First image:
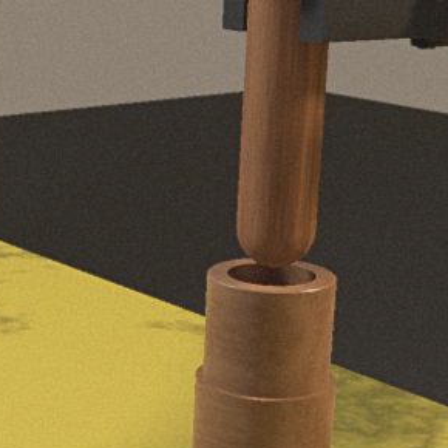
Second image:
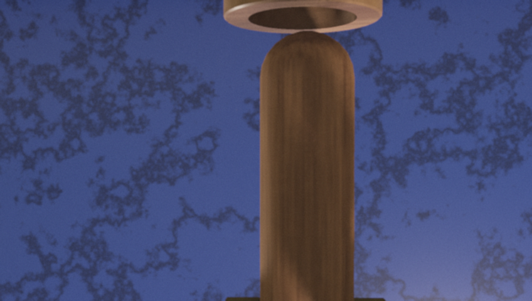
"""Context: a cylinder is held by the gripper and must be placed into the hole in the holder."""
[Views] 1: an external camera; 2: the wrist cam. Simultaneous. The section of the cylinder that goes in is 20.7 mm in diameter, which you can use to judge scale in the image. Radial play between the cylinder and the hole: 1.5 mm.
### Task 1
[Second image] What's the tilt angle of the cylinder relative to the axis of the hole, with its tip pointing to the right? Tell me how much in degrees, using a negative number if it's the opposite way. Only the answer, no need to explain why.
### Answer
0
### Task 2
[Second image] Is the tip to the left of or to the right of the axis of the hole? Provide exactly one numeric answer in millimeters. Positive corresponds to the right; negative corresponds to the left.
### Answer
1
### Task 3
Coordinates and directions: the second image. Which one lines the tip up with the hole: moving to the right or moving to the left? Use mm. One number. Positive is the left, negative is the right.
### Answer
1
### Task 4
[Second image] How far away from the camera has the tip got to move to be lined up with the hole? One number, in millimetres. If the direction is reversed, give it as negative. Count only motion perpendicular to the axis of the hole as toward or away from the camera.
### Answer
0
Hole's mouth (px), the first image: (271, 274)
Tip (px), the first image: (273, 265)
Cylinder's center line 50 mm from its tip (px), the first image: (285, 74)
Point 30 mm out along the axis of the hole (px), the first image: (278, 162)
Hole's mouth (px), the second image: (302, 19)
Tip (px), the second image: (307, 32)
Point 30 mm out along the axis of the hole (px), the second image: (302, 156)
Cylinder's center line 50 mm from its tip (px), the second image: (306, 260)
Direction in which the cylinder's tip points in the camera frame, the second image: [0.00, -1.00, -0.02]
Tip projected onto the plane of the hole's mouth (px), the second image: (307, 19)
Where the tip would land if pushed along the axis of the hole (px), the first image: (273, 275)
